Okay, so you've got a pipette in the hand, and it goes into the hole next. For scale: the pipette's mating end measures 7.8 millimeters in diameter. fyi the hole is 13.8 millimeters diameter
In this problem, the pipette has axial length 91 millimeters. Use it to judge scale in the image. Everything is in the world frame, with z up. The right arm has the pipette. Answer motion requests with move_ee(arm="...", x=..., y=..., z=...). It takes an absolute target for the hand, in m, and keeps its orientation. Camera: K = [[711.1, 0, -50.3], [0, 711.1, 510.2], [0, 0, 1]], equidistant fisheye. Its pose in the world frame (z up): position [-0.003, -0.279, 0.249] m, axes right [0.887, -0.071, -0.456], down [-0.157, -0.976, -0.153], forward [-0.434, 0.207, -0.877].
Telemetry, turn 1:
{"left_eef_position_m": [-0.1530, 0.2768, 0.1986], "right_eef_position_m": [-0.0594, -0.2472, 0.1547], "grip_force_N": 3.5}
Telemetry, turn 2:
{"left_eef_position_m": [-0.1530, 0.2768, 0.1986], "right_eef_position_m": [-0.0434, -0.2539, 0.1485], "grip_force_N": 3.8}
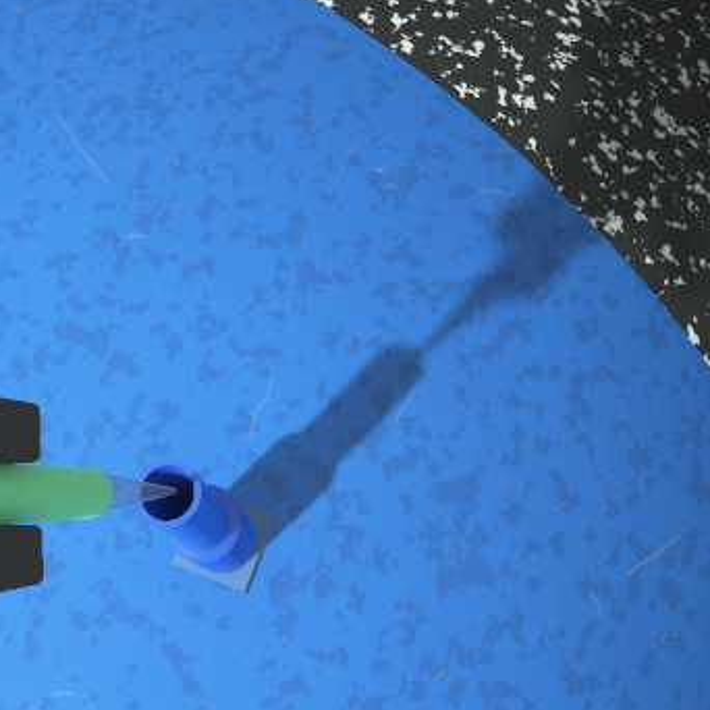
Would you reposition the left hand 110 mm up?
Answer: move_ee(arm="left", x=-0.1530, y=0.2768, z=0.3086)
